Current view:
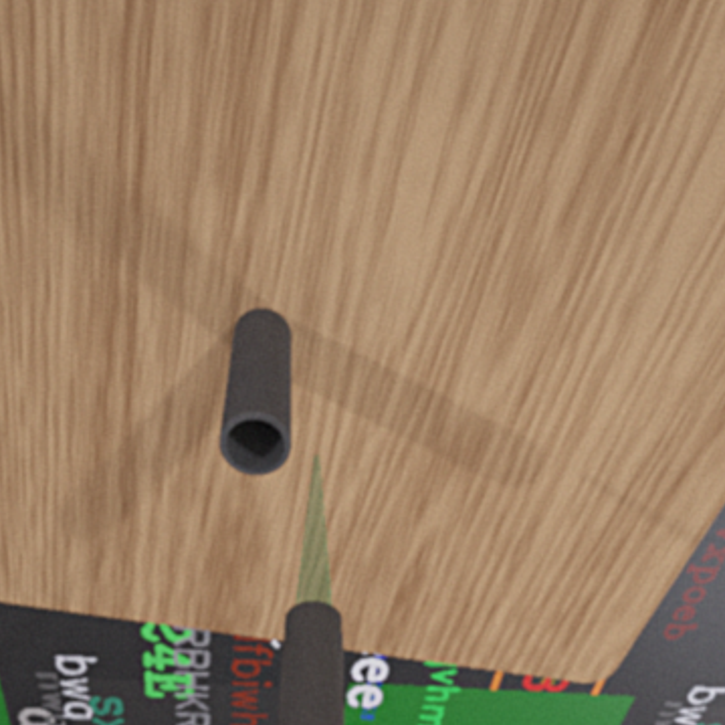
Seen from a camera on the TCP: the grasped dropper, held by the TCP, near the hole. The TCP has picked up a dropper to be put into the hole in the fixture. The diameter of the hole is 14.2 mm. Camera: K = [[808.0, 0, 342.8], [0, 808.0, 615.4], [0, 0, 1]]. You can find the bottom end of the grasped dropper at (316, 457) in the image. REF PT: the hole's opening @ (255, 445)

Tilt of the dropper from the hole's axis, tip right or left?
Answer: right

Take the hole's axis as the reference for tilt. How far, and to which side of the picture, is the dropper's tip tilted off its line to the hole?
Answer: 2° to the right

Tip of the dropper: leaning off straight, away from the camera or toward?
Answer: Toward
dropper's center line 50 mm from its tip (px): (313, 608)
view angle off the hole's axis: 30°
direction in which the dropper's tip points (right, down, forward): [-0.01, -0.72, 0.69]
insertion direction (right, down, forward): [-0.05, -0.67, 0.74]
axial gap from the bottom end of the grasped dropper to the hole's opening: 4 mm
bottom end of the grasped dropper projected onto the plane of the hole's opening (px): (316, 448)
